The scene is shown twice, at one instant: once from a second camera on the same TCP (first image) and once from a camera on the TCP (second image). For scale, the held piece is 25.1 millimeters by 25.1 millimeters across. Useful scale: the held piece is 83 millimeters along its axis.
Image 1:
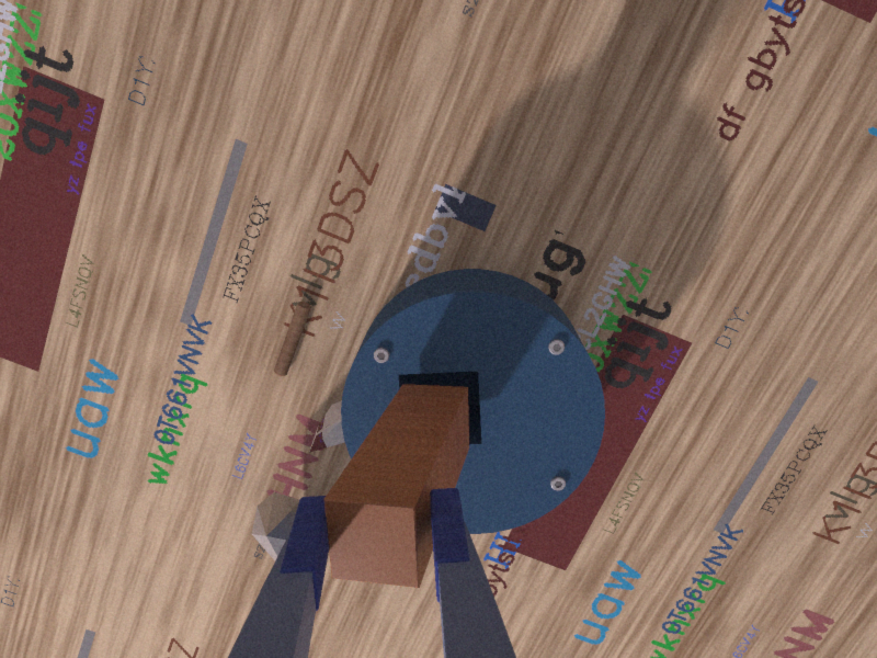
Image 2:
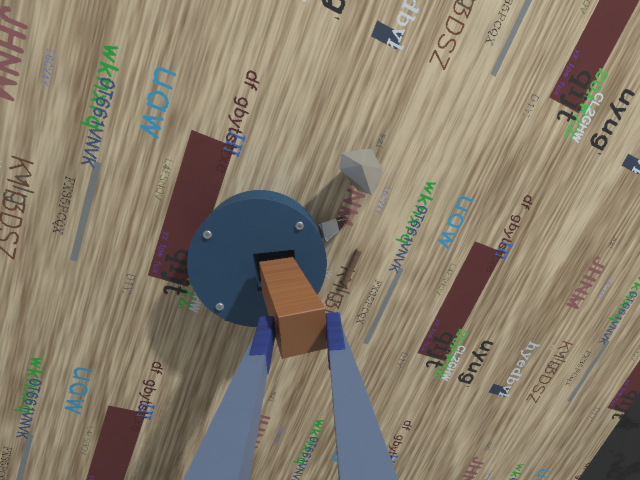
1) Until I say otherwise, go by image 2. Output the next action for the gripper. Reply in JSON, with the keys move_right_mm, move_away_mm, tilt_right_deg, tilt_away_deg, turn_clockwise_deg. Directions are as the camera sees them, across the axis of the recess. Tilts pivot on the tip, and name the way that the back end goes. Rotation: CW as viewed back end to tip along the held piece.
{"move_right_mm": -1.4, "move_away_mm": -0.5, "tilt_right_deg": -10, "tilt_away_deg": 1, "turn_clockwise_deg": -1}
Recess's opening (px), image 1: (440, 409)
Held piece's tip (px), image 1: (436, 415)
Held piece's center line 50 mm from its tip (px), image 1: (403, 481)
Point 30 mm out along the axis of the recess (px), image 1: (437, 444)
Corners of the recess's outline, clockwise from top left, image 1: (398, 374), (478, 371), (481, 443), (404, 447)
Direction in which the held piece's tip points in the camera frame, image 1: [0.21, -0.30, 0.93]
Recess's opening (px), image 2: (275, 270)
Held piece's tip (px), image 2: (277, 274)
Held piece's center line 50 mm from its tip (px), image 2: (291, 305)
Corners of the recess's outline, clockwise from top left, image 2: (252, 253), (294, 249), (297, 286), (257, 291)
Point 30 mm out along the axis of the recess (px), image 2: (275, 287)
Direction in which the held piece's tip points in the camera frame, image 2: [-0.31, -0.26, 0.92]
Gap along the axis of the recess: 6.8 mm
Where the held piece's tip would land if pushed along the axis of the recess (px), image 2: (277, 271)
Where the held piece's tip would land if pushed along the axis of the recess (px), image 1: (437, 408)
